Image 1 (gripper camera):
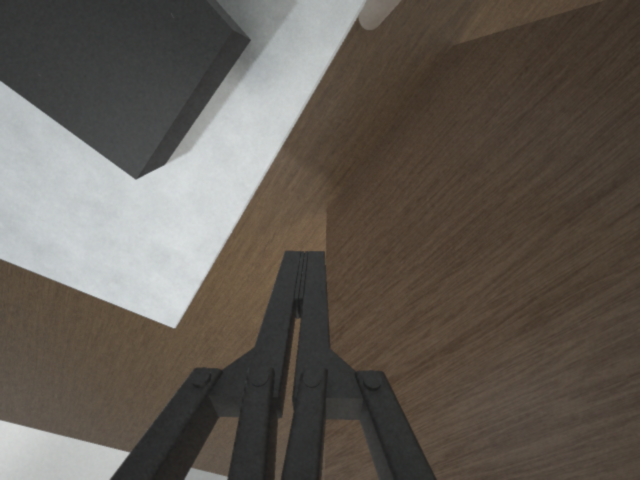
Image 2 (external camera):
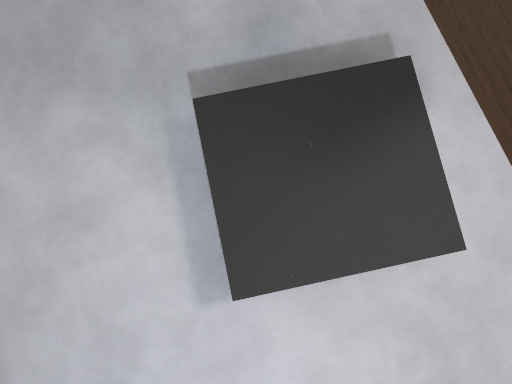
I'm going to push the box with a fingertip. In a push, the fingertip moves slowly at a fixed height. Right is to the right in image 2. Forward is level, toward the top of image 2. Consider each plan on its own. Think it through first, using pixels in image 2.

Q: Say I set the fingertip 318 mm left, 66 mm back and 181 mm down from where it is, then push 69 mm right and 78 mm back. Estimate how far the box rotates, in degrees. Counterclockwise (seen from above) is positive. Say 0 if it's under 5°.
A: Center of mass: [320, 178]
Path: [179, 148] to [257, 236]
Looking along the push, its line passes 73 mm right of the center of mass.
Pushing on the right turns it counterclockwise.
Answer: 18

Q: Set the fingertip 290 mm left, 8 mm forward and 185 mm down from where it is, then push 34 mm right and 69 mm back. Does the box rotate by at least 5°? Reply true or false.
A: Center of mass: [320, 178]
Path: [212, 72] to [248, 144]
Looking along the push, its line passes 41 mm right of the center of mass.
Pushing on the right turns it counterclockwise.
Answer: true
